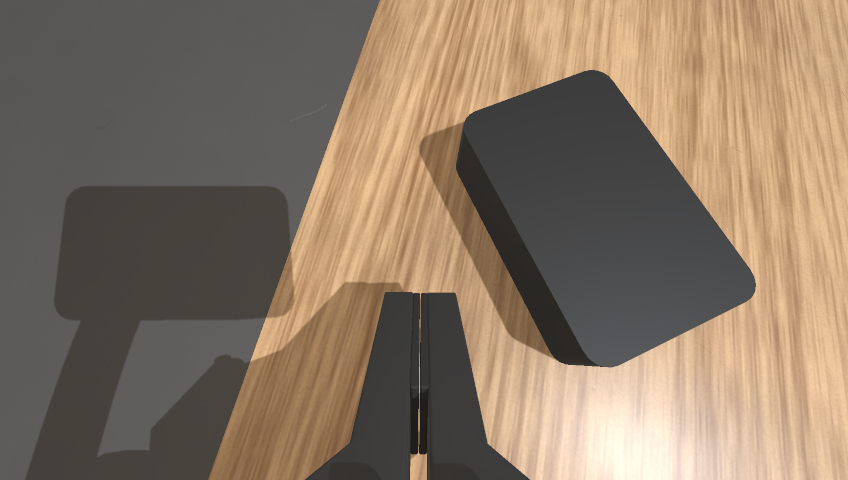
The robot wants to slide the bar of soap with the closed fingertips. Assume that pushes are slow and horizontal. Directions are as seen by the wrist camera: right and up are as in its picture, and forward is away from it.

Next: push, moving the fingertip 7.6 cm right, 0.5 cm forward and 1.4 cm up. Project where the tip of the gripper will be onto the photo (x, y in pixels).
(691, 270)

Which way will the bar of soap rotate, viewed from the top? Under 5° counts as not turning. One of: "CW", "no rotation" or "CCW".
CCW
